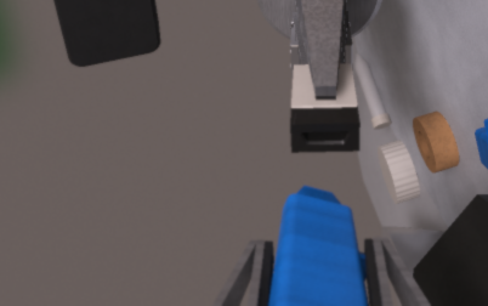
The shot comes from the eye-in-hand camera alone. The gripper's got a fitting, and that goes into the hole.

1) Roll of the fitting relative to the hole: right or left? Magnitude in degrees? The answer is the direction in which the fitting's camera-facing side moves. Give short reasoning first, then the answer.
Across its tip, its midline runs from (303,187) to (331,195)
Matched to the hole, that would run from (302,191) to (332,191)
So it's rolled about 21° right
Final answer: right, 21 degrees
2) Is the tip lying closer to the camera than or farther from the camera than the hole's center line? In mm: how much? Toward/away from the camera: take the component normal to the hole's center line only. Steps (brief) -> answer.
Tip at (317,191), hole at (325,138)
Gap along the axis ≈ 10.7 mm
Pushed straight in, it lands at (316,158)
Its miss has a component of 19.9 px farther from the camera
Scale that way ≈ 2.84 px/mm
Offset = 19.9 / 2.84 = 7.0 mm
Final answer: farther, 7.0 mm
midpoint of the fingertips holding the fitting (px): (318,248)
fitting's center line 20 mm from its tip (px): (318,273)
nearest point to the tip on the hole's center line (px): (326,170)
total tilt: 0 degrees
